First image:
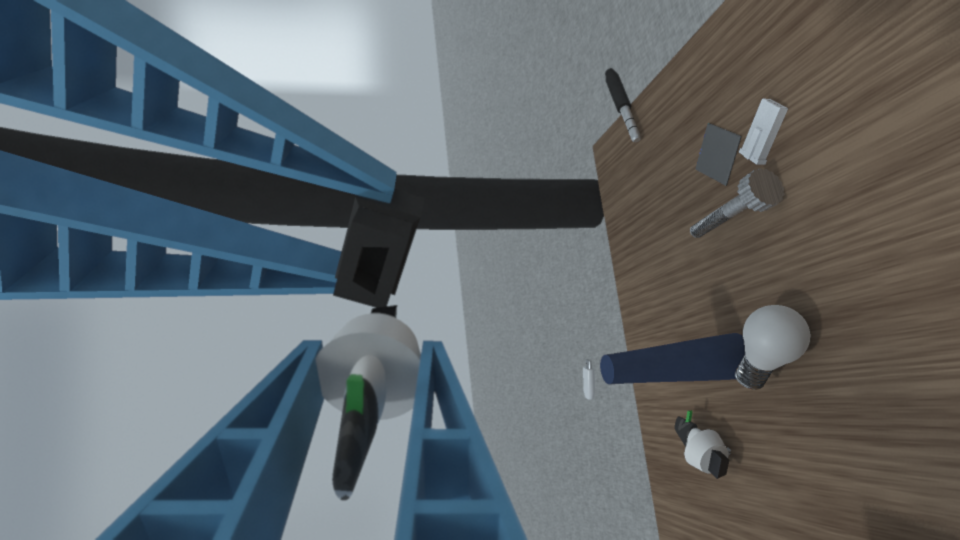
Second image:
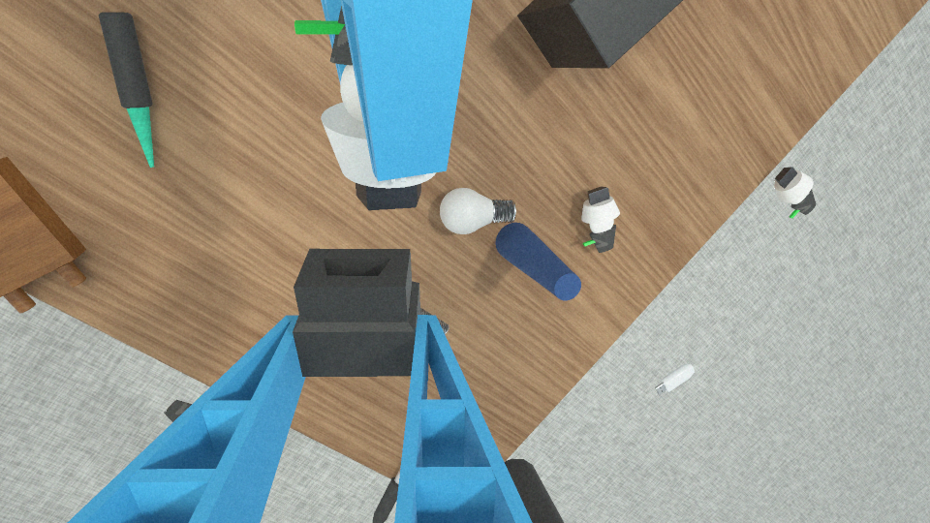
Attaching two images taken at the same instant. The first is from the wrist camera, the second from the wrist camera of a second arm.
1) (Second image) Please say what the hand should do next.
Tilt the held part's tail end 2° left, pivoting on its tip. Twist it 12° clockwise, as seen from its tail end. Shift the held part 8.3 mm left and 5.7 mm closer to the camera. Then slide it straight in.
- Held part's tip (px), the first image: (384, 325)
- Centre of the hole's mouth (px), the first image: (369, 268)
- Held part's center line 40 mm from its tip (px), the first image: (345, 472)
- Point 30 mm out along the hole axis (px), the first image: (343, 345)
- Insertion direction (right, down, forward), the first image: [-0.01, -0.50, 0.87]
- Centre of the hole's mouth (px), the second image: (355, 266)
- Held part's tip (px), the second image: (390, 202)
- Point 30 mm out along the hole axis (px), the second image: (336, 120)
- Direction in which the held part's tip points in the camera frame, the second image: [-0.06, 0.82, 0.56]
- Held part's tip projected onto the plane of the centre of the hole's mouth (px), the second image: (394, 248)
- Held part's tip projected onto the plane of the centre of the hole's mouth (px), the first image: (390, 300)
